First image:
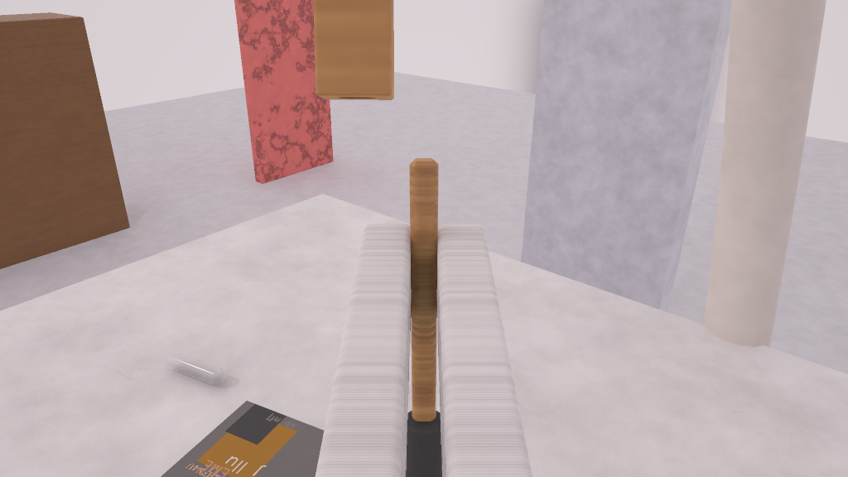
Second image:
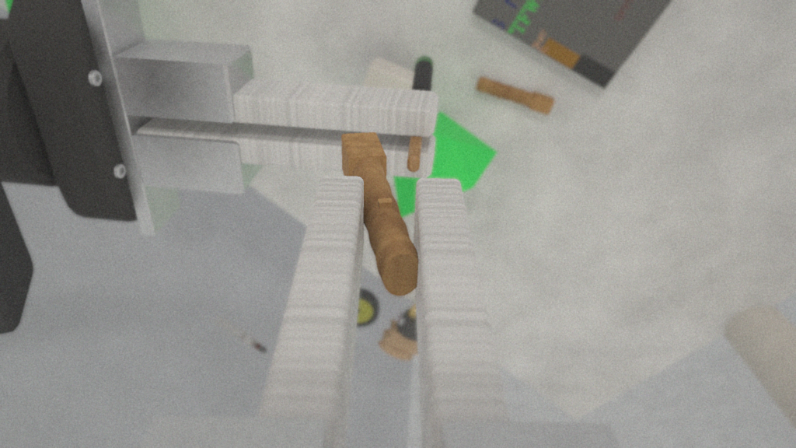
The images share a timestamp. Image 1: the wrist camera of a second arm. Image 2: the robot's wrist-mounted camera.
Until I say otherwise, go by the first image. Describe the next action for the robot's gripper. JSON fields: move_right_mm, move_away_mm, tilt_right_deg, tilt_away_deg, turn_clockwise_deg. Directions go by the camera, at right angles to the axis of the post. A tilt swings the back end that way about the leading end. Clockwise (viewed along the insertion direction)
{"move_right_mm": 11.4, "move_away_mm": 14.3, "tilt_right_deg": -1, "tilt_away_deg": -16, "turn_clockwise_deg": 0}

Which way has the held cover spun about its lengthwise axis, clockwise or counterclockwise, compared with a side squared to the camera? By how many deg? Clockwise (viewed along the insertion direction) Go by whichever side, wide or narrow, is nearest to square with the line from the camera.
Clockwise, 6°

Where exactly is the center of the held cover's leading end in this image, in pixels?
x=356, y=97

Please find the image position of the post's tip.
x=424, y=159

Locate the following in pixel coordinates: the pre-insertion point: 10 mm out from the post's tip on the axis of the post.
x=424, y=107

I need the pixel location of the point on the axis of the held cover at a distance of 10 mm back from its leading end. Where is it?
x=355, y=31

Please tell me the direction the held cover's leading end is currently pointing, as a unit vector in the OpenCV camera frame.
[-0.01, 0.99, 0.16]

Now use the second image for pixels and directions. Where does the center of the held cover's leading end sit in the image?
x=359, y=151

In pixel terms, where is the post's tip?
x=413, y=165

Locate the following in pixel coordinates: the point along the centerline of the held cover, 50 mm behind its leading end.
x=394, y=254

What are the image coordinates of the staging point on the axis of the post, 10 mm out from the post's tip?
x=411, y=180

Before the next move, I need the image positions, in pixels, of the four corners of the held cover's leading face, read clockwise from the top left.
x=341, y=133, x=376, y=131, x=376, y=168, x=342, y=171

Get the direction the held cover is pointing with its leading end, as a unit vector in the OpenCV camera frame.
[-0.20, -0.53, 0.82]

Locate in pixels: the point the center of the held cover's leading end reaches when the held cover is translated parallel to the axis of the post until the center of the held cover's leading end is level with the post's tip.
x=365, y=130

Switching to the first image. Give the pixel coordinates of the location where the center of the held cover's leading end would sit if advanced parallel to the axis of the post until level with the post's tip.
x=360, y=186

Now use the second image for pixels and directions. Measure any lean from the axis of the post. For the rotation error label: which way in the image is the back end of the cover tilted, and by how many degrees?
Right, 16°

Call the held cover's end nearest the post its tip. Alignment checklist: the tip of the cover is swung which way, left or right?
left
